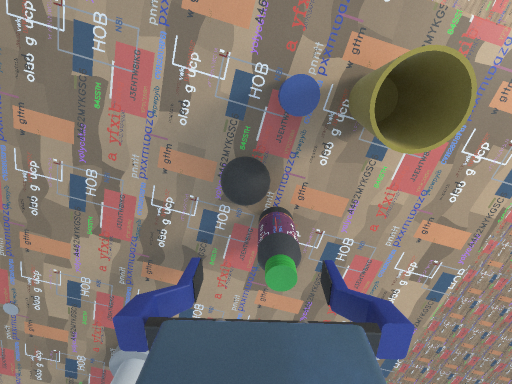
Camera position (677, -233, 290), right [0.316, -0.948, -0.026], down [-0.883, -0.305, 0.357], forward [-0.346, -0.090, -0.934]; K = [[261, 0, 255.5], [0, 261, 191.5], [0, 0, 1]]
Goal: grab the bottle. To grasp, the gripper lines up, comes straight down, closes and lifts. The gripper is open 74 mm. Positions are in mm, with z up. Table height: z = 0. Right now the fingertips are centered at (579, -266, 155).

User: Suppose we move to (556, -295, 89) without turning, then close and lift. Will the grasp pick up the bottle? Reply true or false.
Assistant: false

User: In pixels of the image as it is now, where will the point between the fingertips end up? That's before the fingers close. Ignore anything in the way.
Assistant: (284, 251)

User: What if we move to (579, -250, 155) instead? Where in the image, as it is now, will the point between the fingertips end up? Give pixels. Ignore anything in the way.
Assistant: (238, 262)

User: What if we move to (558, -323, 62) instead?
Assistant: (309, 242)

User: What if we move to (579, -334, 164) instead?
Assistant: (367, 310)

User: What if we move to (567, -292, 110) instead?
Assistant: (288, 254)
